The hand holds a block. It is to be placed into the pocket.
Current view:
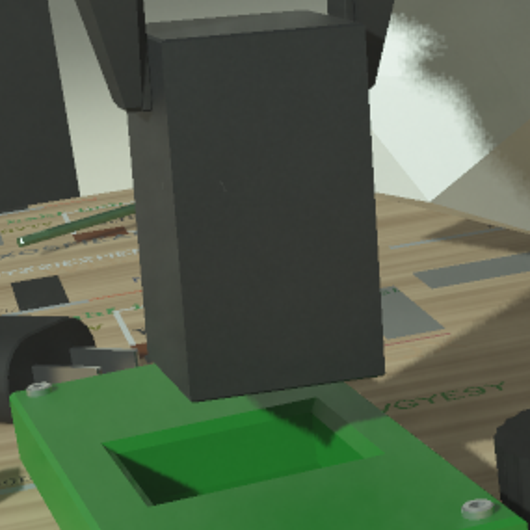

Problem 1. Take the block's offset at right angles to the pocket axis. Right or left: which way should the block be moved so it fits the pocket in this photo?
left

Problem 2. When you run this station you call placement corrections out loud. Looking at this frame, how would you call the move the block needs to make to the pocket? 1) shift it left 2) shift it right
1

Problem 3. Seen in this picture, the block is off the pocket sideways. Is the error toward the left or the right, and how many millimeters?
Toward the right, 6.3 mm

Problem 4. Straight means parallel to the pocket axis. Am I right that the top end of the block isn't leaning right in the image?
No
